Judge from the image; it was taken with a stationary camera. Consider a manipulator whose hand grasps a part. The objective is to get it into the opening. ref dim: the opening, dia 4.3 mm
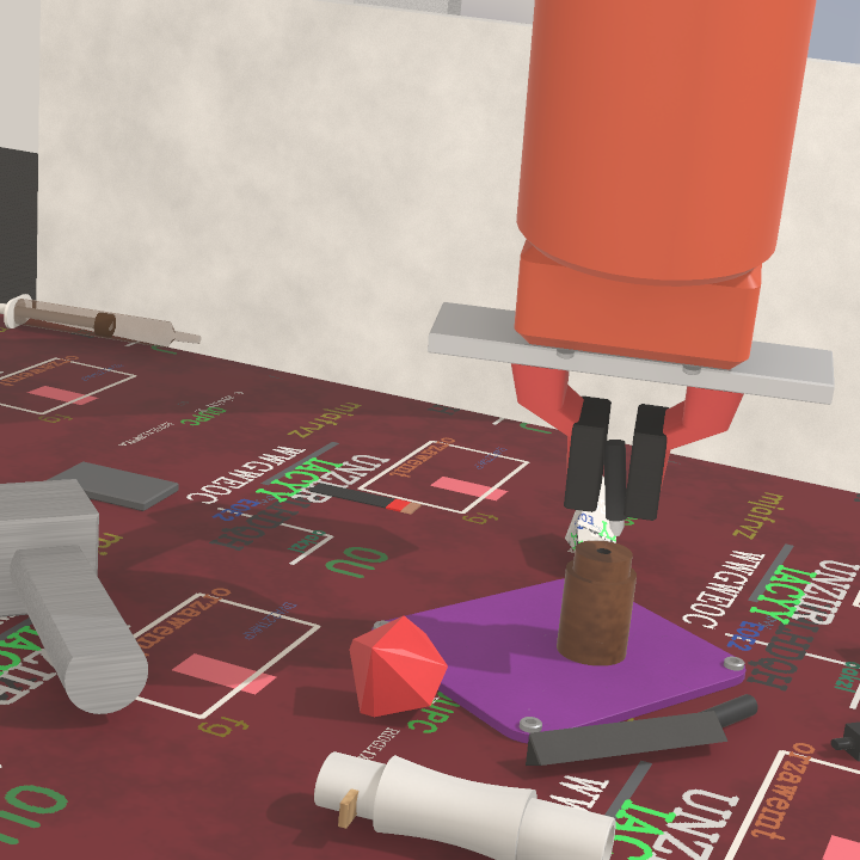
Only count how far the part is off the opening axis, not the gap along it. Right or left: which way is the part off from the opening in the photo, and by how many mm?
Right, 3.1 mm
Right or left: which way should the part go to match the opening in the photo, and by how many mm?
Left, 3.1 mm
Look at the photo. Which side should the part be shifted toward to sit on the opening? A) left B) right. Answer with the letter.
A
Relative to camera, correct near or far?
Far
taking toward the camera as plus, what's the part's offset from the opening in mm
+5.3 mm
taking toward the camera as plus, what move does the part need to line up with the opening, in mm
-5.3 mm
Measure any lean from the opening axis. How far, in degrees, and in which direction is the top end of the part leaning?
8° to the left
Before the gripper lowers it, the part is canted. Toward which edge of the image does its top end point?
Left
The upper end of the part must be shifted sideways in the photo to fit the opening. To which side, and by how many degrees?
Right, 8°
